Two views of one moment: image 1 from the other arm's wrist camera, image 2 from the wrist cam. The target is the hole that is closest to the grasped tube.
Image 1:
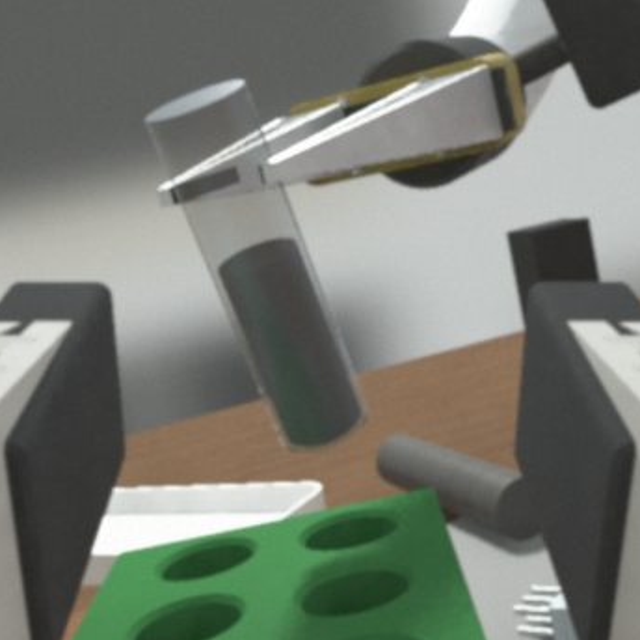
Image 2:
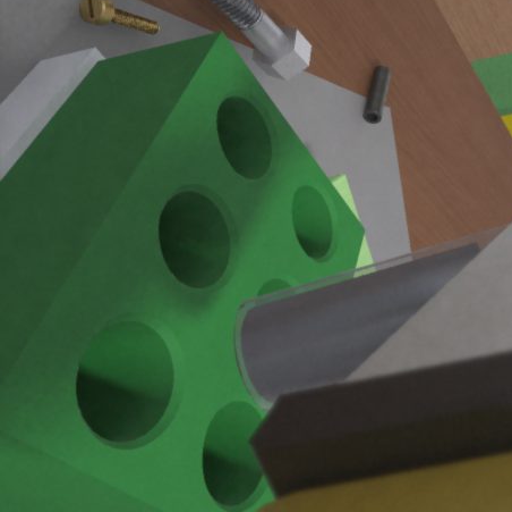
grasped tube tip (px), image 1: [325, 428]
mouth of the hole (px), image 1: [349, 528]
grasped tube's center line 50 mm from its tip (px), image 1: [267, 282]
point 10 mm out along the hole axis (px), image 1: [343, 498]
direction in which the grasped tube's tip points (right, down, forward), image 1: [0.33, 0.86, 0.38]
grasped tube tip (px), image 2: [257, 356]
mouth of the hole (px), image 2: [135, 378]
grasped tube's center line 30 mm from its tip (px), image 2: [379, 319]
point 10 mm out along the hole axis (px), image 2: [171, 373]
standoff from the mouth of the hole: 33 mm
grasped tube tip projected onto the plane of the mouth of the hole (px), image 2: [139, 376]
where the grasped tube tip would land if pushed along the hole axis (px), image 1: [348, 530]
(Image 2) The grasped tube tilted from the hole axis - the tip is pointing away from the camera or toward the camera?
toward
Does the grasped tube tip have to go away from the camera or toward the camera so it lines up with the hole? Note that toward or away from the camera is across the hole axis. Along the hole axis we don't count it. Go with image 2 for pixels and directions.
toward
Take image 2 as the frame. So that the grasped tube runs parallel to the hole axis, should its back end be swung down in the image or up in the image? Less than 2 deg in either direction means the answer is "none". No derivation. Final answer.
down
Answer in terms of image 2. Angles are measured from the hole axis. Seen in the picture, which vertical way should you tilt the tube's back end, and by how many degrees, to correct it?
Down, 8°
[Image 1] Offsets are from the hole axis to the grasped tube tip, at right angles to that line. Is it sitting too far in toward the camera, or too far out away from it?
Too far in toward the camera
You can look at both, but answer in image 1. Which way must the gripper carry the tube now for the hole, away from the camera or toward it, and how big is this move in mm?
Away from the camera, 1 mm.
